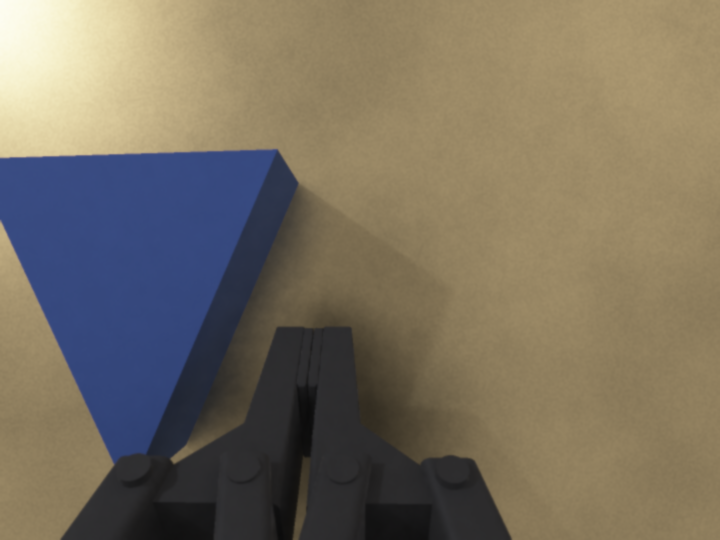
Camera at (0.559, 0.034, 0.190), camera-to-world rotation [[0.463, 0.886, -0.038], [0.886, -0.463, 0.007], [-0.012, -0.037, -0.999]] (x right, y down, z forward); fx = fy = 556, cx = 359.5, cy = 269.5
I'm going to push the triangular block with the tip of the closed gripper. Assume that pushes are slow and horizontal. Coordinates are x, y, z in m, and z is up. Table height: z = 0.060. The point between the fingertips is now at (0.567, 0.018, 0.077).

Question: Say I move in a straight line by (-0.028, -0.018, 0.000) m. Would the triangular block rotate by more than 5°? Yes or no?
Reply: No

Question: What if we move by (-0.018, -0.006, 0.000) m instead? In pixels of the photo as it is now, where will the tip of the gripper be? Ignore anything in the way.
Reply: (250, 299)

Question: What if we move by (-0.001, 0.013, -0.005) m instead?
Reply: (372, 329)
